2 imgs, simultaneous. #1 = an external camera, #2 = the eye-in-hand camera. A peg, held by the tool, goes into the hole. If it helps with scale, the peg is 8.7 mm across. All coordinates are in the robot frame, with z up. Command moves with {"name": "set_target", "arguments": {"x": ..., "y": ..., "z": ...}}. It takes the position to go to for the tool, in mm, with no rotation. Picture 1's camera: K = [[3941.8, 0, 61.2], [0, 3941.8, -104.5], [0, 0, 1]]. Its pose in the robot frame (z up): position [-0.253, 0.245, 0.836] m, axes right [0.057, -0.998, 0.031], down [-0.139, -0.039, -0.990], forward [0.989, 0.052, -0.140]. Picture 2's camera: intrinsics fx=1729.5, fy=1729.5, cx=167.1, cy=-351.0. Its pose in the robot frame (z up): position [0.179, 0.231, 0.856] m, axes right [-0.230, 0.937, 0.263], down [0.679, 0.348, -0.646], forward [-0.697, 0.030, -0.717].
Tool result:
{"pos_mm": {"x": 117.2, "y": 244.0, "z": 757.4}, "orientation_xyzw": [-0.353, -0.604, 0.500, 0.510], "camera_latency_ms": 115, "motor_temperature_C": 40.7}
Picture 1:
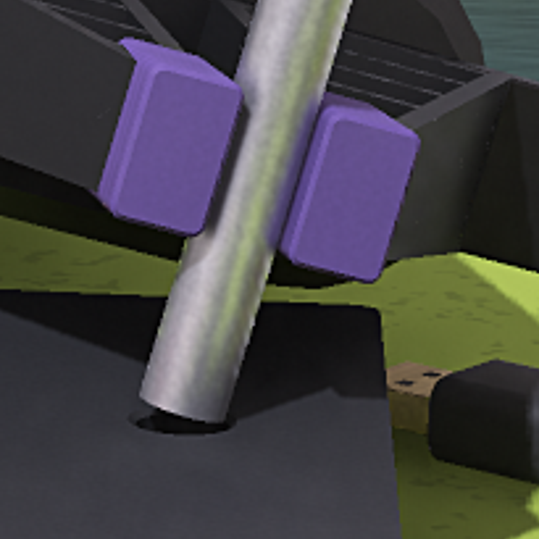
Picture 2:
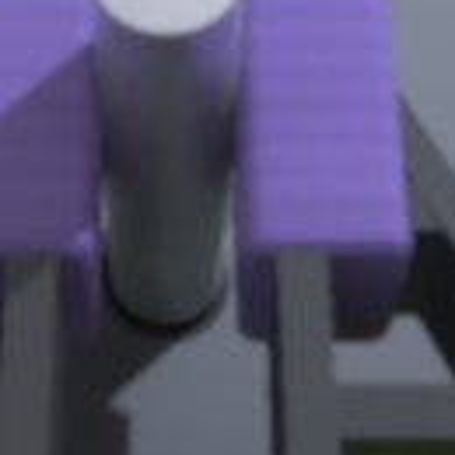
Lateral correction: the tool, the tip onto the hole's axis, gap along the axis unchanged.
{"name": "set_target", "arguments": {"x": 117.3, "y": 243.9, "z": 757.4}}

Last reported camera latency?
115 ms

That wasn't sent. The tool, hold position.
{"name": "set_target", "arguments": {"x": 117.2, "y": 244.0, "z": 757.4}}
